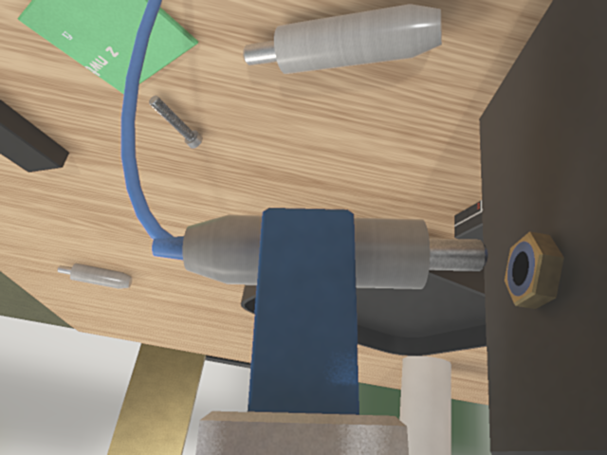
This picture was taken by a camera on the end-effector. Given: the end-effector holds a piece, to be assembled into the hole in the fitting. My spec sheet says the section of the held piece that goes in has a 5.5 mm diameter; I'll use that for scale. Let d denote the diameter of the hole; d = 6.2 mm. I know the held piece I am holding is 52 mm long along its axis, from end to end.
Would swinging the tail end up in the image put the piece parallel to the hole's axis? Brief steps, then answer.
Tip at x=483, y=255
50 mm back along its center line: x=198, y=248
If it were straight, that would be at x=202, y=210
The difference has a component of 38.4 px down in the image
At about 5.68 px/mm, that's 38.4 / 5.68 = 6.8 mm
Its tail end leans asin(6.8 / 50) = 8° that way, so its tip points up in the image
So: yes

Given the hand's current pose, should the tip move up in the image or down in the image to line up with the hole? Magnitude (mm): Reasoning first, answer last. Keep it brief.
Tip at x=483, y=255, hole at x=520, y=268
Gap along the axis ≈ 7.0 mm
Pushed straight in, it lands at x=523, y=261
Its miss has a component of 7.2 px up in the image
Scale that way ≈ 5.69 px/mm
Offset = 7.2 / 5.69 = 1.3 mm
So: down, 1.3 mm

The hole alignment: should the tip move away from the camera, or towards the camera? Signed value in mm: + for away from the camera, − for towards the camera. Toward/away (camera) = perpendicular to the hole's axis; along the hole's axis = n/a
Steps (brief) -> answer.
Tip at x=483, y=255, hole at x=520, y=268
Gap along the axis ≈ 7.0 mm
Pushed straight in, it lands at x=523, y=261
Its miss has a component of 1.7 px towards the camera
Scale that way ≈ 2.71 px/mm
Offset = 1.7 / 2.71 = 0.6 mm
So: 0.6

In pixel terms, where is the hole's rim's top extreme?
x=523, y=251

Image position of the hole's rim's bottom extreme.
x=517, y=286

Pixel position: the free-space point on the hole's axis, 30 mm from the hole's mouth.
x=352, y=241

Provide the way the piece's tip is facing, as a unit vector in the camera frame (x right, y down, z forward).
[1.00, 0.02, -0.01]
